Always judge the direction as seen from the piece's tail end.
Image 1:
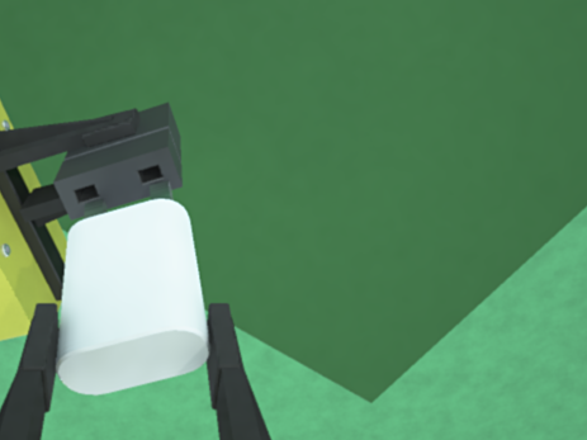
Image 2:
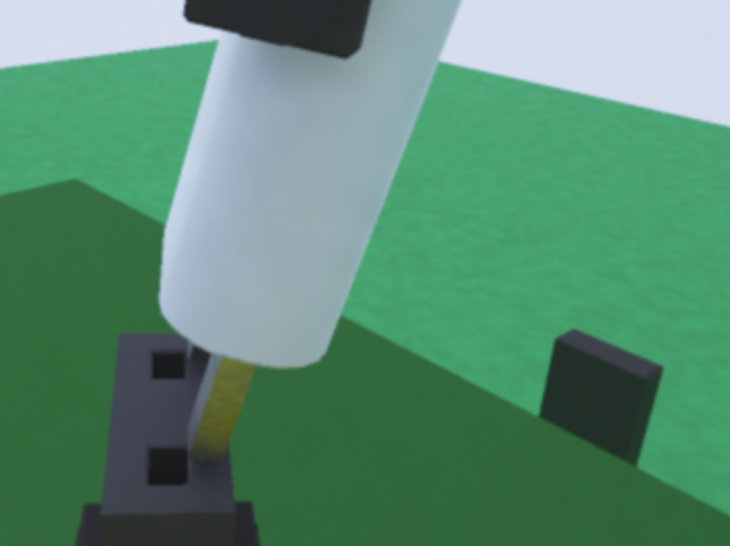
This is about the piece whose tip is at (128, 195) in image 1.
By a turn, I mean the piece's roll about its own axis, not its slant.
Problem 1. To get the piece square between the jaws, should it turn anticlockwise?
No

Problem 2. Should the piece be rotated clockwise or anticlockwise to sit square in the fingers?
Clockwise
